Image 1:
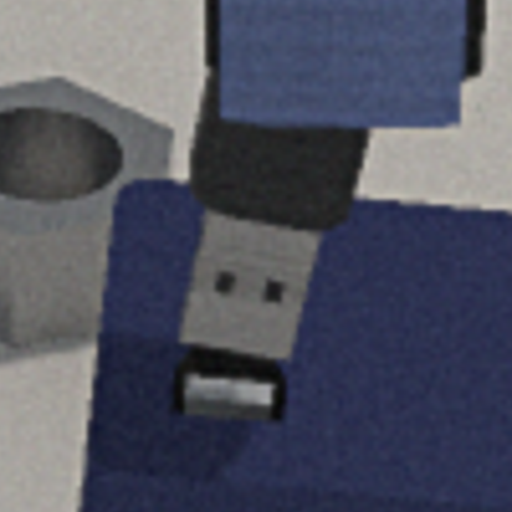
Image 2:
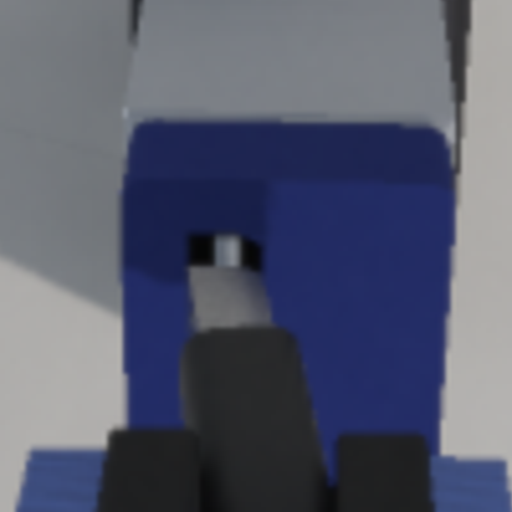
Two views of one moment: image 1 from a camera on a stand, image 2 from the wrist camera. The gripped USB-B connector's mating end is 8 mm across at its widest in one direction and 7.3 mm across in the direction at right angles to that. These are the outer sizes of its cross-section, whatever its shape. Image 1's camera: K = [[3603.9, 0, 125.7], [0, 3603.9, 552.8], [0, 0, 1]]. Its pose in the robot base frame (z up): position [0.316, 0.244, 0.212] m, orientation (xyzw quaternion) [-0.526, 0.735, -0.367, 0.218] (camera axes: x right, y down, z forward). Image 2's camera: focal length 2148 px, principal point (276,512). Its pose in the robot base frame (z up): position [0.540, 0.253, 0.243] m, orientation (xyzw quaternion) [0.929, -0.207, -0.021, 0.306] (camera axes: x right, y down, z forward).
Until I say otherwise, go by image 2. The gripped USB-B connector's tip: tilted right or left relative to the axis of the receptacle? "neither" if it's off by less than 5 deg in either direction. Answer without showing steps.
left
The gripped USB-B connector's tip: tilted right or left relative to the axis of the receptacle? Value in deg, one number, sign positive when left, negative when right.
9
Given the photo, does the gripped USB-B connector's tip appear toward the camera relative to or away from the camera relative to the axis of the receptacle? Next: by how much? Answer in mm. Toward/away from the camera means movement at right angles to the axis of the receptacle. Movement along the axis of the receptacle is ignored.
0 mm
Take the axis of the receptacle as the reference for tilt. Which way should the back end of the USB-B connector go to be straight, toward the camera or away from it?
Toward the camera, by 6°.
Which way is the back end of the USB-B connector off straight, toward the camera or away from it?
Away from the camera, by 6°.
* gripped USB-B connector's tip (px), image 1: (235,325)
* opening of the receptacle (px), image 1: (229,382)
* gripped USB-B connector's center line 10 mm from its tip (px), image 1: (262,209)
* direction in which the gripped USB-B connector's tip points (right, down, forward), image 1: [-0.18, 0.78, 0.60]
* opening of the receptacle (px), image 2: (226,270)
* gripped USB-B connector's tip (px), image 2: (224,297)
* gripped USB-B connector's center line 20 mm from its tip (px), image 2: (249,426)
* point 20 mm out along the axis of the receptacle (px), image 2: (218,375)
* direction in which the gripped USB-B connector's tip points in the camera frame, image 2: [-0.13, -0.66, 0.74]
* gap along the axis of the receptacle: 6 mm
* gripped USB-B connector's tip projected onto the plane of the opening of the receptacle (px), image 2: (226,269)
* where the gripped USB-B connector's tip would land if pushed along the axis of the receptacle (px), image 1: (229,381)
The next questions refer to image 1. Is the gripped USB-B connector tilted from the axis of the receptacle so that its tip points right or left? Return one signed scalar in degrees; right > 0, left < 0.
-6
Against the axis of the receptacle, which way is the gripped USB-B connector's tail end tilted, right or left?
right
